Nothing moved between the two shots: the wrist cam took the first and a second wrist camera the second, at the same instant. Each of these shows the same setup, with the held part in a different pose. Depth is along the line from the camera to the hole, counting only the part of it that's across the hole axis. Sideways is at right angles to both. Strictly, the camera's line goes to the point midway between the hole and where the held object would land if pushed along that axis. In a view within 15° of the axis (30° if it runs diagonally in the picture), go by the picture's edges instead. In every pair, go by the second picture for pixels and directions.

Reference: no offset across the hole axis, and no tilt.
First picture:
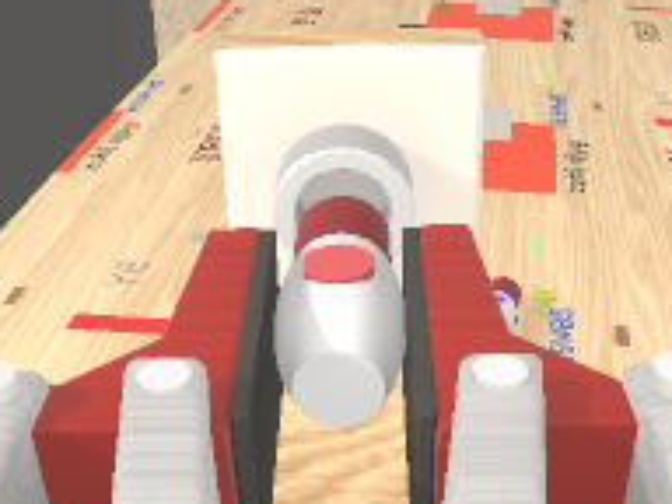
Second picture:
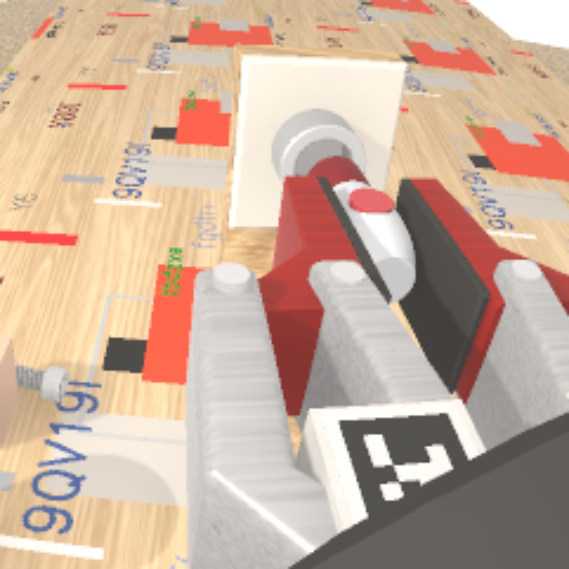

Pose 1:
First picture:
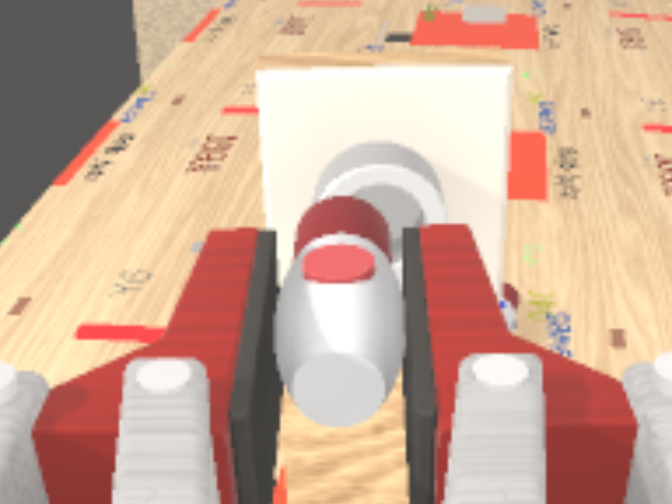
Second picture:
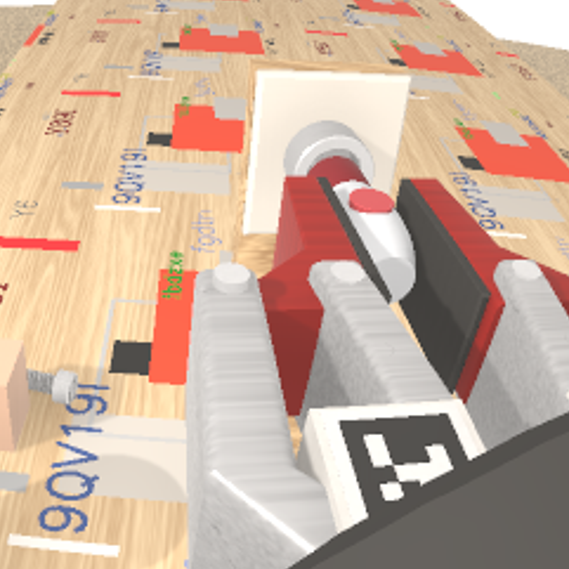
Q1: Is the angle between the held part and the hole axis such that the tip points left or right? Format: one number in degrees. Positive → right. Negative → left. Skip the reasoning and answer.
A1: 1
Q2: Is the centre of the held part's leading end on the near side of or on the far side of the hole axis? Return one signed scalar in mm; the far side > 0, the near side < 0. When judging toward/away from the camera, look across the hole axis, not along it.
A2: -7.0

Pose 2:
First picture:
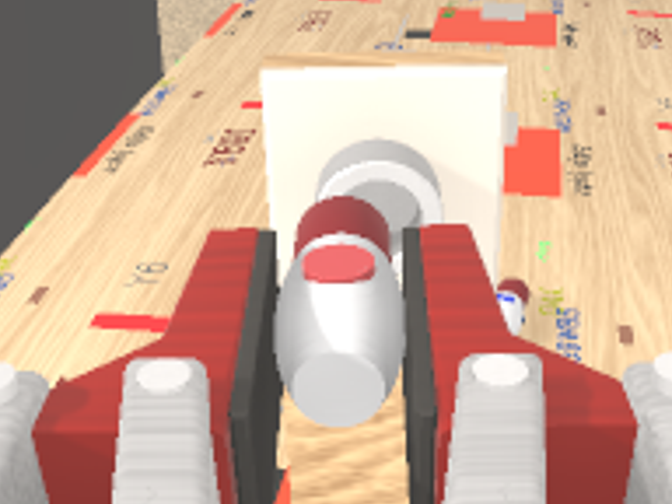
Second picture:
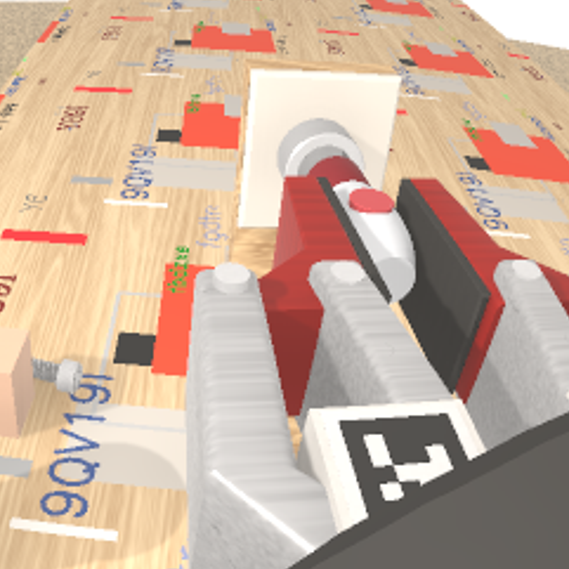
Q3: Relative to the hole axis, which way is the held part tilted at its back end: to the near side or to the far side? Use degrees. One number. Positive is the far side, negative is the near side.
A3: 0
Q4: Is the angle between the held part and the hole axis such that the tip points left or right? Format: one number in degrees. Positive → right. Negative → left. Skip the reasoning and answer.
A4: 0
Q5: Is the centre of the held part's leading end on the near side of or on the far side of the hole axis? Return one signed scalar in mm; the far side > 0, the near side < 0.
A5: -8.2

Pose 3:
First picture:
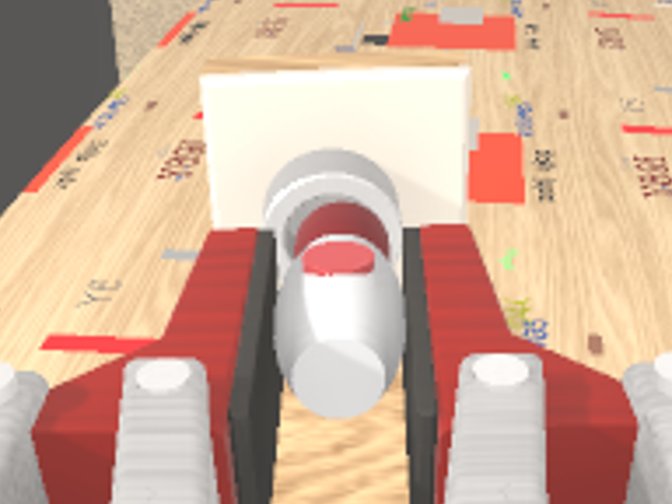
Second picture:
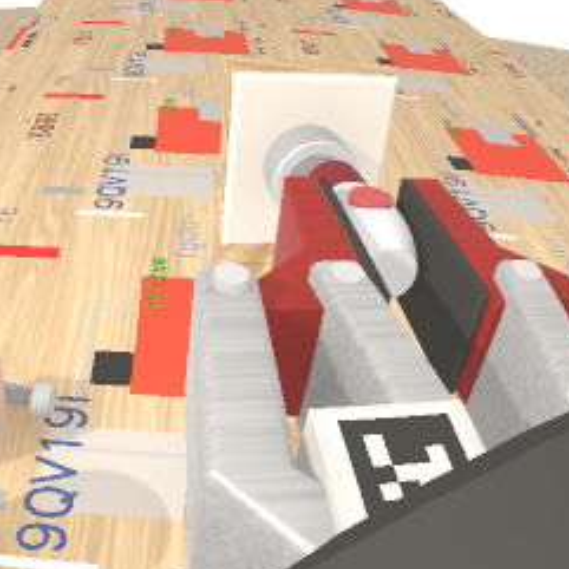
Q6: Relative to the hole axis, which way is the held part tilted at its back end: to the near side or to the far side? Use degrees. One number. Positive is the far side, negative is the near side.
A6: -4
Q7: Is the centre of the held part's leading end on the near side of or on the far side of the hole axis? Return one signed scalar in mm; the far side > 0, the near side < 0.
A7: -0.6

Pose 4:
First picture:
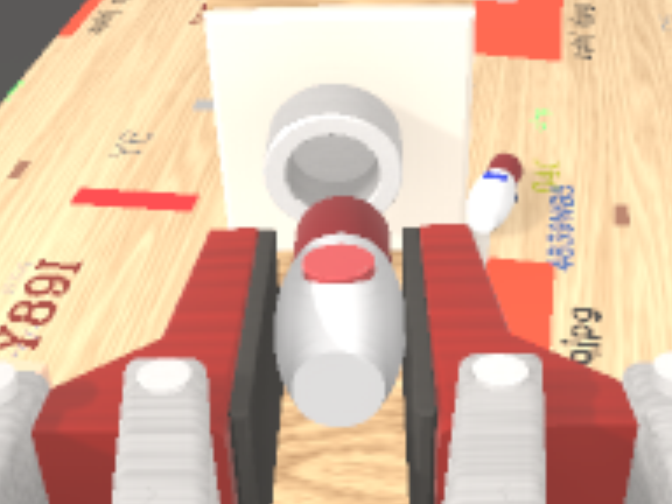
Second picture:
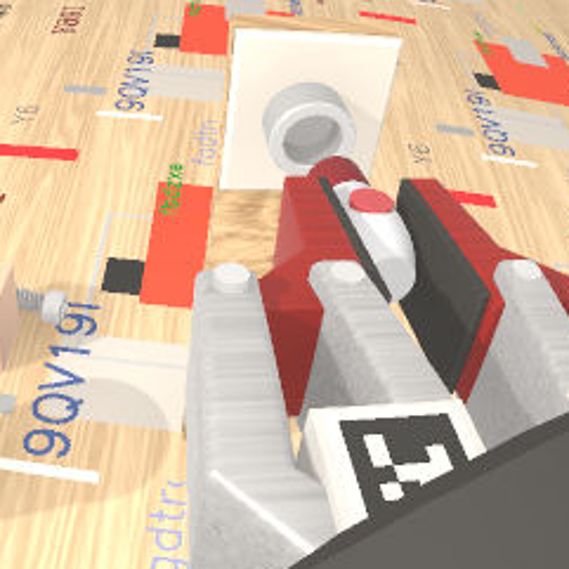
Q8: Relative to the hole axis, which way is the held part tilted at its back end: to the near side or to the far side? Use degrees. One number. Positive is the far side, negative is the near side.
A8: -8
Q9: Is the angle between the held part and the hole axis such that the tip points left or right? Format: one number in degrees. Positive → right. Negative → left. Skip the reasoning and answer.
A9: -5
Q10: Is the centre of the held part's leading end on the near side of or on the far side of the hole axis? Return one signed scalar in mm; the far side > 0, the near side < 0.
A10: 2.0
